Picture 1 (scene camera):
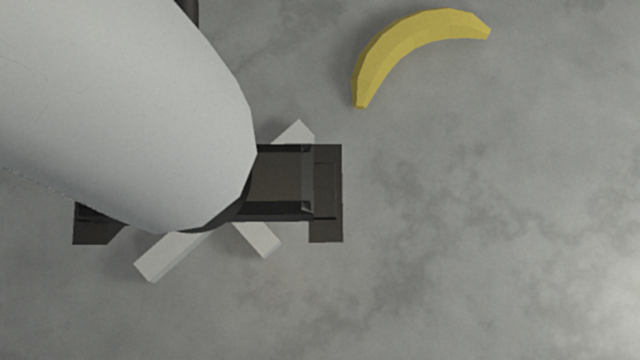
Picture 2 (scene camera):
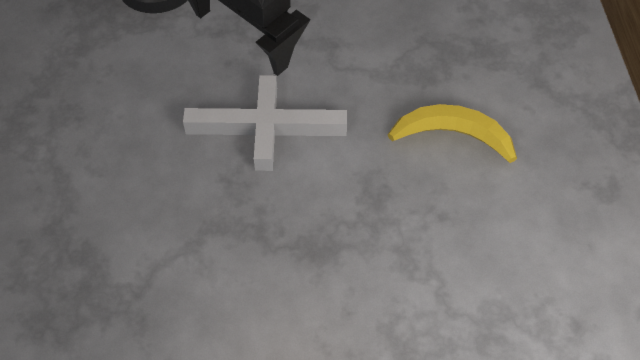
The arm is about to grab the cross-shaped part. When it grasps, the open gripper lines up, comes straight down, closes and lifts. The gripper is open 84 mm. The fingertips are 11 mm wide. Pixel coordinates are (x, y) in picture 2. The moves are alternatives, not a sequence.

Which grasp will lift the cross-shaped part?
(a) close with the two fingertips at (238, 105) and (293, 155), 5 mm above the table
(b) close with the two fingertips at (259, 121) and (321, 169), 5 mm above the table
(a)
